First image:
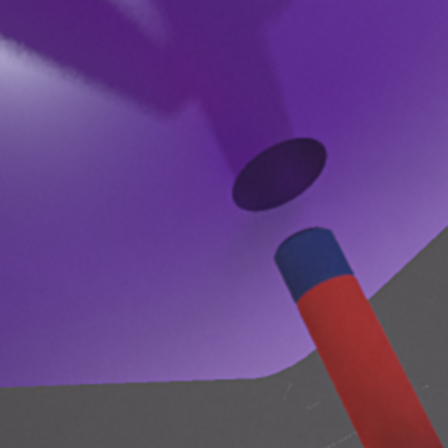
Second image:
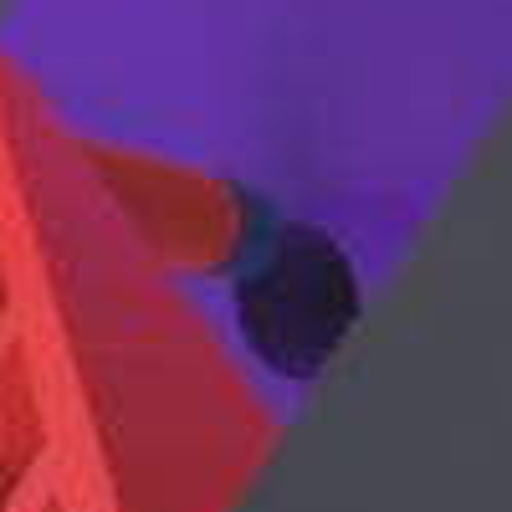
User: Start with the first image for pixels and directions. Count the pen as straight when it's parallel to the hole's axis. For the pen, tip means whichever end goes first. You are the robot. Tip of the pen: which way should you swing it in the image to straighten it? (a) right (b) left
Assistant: b

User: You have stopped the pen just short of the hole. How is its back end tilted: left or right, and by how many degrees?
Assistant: Left, 6.1°

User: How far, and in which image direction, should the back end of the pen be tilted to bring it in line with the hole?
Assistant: 6.1° to the right

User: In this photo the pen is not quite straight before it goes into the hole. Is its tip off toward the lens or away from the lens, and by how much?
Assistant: Toward the lens, 3.8°

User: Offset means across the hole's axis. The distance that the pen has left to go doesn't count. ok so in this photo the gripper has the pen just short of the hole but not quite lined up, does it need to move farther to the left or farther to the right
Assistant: farther to the right

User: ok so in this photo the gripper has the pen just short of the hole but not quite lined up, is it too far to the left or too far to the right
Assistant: too far to the left

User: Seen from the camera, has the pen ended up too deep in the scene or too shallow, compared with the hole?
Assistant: Too deep

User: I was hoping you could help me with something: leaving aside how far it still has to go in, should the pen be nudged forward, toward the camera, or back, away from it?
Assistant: forward
